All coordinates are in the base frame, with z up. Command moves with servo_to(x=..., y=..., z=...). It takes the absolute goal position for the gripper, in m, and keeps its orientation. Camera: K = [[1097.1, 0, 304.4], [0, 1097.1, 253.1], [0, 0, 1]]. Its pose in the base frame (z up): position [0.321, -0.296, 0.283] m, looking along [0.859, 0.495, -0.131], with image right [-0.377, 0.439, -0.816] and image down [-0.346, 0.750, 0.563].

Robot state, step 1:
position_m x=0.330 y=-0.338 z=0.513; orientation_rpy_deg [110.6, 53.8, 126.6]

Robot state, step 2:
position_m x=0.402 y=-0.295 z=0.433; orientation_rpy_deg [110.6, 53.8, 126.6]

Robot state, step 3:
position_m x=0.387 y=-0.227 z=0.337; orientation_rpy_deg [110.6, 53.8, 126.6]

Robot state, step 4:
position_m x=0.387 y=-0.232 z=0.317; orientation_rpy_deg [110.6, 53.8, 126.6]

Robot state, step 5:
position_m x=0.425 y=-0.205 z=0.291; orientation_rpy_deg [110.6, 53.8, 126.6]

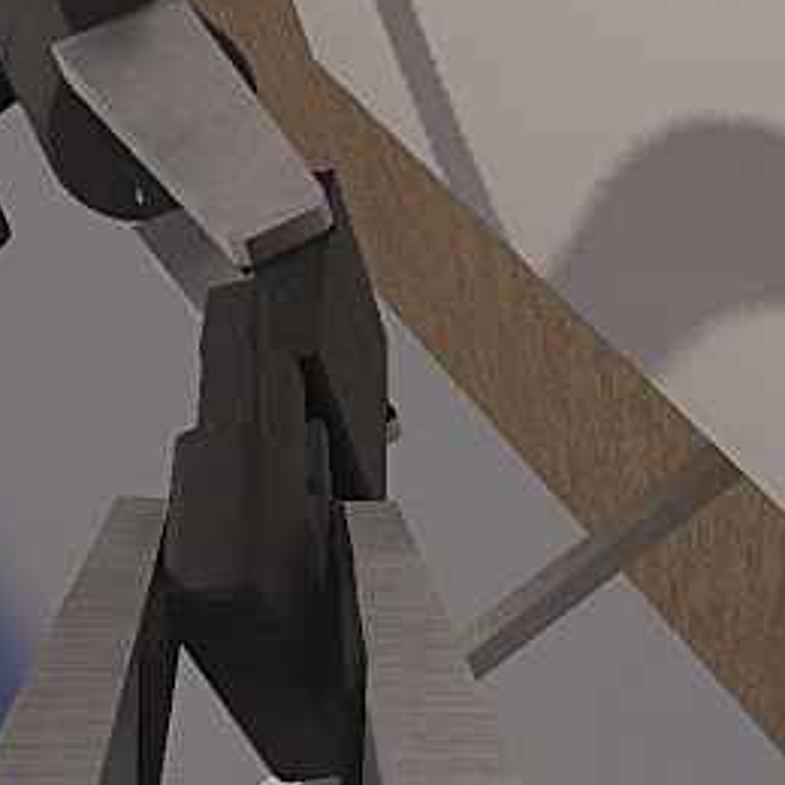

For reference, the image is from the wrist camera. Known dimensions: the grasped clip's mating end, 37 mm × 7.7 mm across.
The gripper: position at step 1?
x=0.330 y=-0.338 z=0.513
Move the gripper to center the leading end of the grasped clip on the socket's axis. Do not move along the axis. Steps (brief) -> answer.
Now at x=0.425 y=-0.205 z=0.291
Move by x=0.002 y=0.022 z=0.003
x: 0.425 + 0.002 = 0.427
y: -0.205 + 0.022 = -0.183
z: 0.291 + 0.003 = 0.294
Answer: servo_to(x=0.427, y=-0.183, z=0.294)
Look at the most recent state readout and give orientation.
[110.6, 53.8, 126.6]
